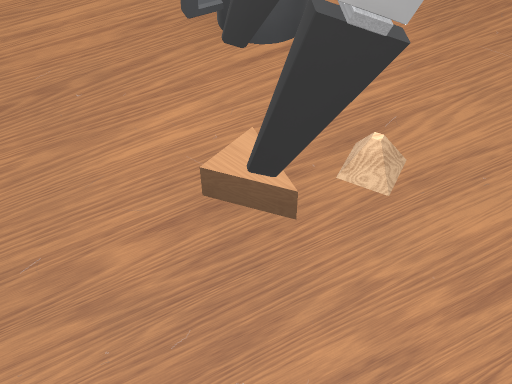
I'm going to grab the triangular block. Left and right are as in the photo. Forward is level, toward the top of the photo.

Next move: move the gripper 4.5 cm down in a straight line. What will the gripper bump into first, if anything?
Nothing
